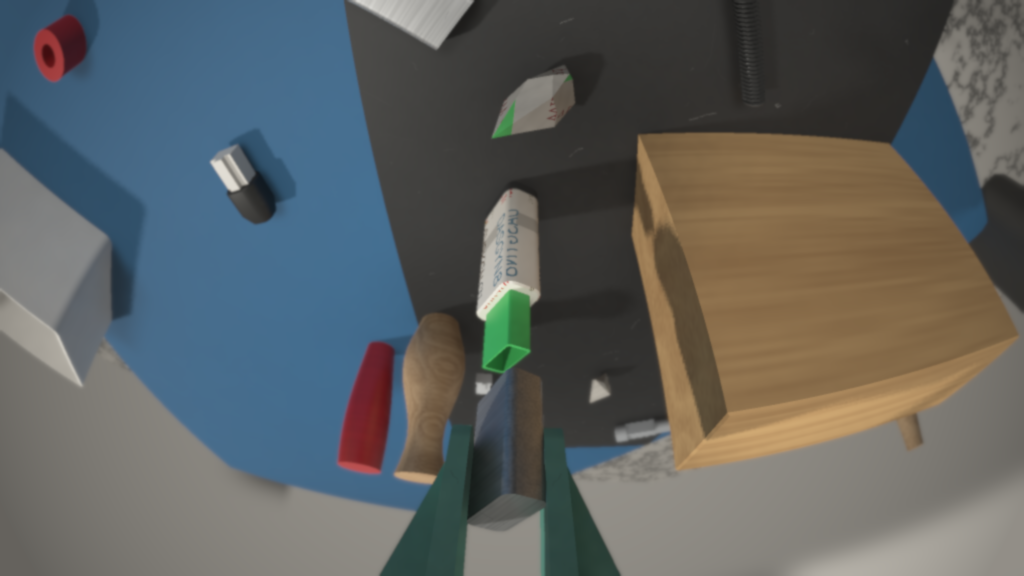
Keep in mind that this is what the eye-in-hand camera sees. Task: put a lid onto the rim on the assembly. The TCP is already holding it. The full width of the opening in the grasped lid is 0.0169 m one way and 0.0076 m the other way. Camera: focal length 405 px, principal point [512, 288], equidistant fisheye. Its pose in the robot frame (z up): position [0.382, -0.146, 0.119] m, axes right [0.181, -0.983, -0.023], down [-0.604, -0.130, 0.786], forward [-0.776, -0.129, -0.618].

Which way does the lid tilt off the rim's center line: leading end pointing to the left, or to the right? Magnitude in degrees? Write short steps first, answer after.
Leading end at [508, 393]
30 mm back along its center line: [505, 496]
If it were straight, that would be at [505, 508]
The difference has a component of 0.7 px to the left
At about 4.52 px/mm, that's 0.7 / 4.52 = 0.2 mm
Its back end leans asin(0.2 / 30) = 0° that way
=> 0°
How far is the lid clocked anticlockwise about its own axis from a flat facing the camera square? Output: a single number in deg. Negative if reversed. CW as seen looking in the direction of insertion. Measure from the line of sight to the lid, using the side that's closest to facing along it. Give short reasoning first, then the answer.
Across its leading end, its midline runs from [491, 386] to [525, 400]
Square to the camera, that would run from [489, 392] to [528, 394]
So it's rolled about 28° clockwise
=> -28
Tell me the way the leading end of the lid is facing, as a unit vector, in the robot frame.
[-0.31, -0.05, -0.95]
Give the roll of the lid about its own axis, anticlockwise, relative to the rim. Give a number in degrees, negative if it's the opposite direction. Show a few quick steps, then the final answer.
Across its leading end, its midline runs from [491, 386] to [525, 400]
Matched to the rim, that would run from [491, 386] to [525, 399]
So it's rolled about 1° clockwise
=> -1
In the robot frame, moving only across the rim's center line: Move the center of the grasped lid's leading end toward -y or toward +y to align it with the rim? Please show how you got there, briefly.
Move to the right ≈ -1.2 mm, along [0.16, -0.99, 0.00]
Move away from the viewer ≈ 2.3 mm, along [-0.99, -0.16, 0.00]
y: -1.2 × -0.99 + 2.3 × -0.16 = 0.8 mm
=> +y
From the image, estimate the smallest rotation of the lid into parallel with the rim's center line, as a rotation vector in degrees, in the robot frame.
[3, -18, 0]
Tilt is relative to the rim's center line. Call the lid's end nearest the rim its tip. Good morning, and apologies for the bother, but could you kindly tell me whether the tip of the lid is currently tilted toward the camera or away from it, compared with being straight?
Away
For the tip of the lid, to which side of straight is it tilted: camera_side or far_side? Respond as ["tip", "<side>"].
["tip", "far_side"]
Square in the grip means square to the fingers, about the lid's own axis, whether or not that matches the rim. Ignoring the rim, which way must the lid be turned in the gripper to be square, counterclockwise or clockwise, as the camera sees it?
It must be turned counterclockwise in the gripper.
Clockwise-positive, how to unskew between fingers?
-28°
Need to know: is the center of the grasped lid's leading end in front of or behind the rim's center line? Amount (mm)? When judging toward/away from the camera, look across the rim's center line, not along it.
in front, 2.3 mm
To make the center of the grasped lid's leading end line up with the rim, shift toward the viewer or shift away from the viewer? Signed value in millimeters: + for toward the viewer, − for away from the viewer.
-2.3
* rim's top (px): [505, 359]
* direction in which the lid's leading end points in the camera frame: [0.02, -0.56, 0.83]
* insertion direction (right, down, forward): [0.02, -0.79, 0.62]
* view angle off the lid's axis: 49°
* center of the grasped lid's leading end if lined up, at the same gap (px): [504, 396]
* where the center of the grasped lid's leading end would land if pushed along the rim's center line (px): [509, 355]
